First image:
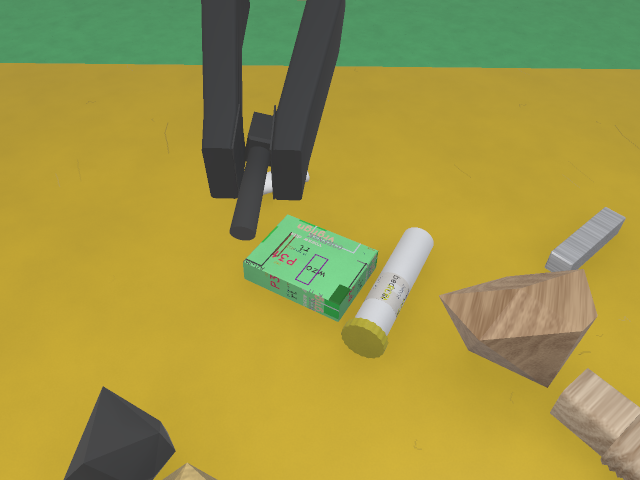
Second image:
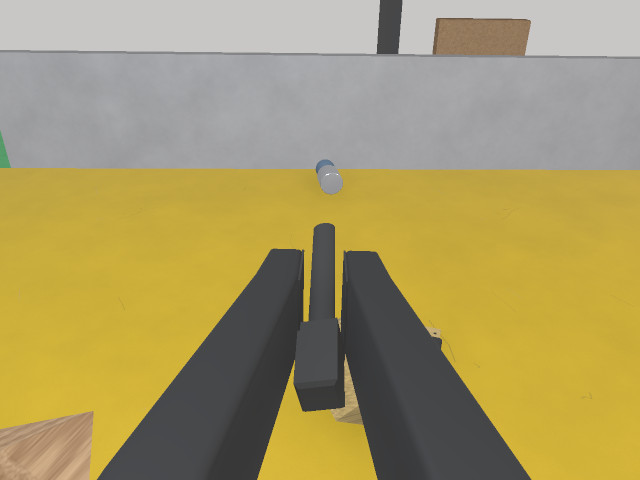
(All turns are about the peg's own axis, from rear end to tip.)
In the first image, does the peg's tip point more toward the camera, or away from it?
Toward

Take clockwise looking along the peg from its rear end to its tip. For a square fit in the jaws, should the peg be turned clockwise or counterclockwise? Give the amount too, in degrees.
Clockwise, 12°

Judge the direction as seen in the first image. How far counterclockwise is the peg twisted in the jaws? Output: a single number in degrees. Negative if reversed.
-12
